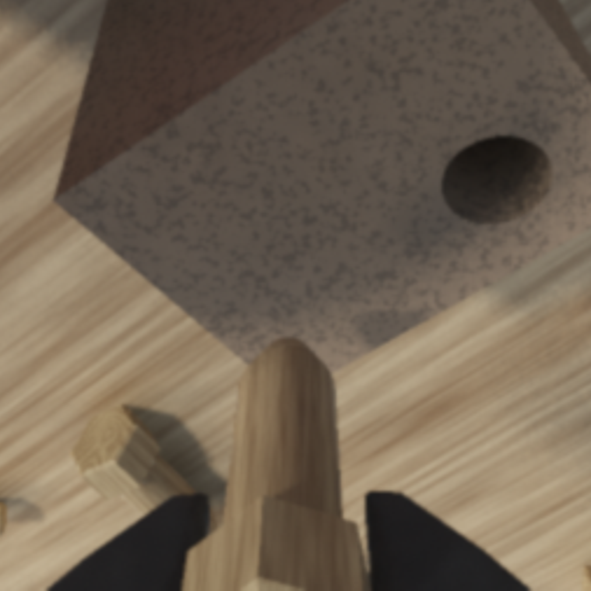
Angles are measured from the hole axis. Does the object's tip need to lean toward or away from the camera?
It needs to lean toward the camera.
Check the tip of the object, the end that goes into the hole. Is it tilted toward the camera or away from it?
Away from it
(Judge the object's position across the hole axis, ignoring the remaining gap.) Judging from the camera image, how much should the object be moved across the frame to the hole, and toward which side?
23.1 mm toward the right
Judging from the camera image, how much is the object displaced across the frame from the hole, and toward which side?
23.1 mm toward the left
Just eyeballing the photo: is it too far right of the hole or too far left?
It's too far left.
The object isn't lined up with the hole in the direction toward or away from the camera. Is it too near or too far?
Too far
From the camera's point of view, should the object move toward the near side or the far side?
Toward the near side.
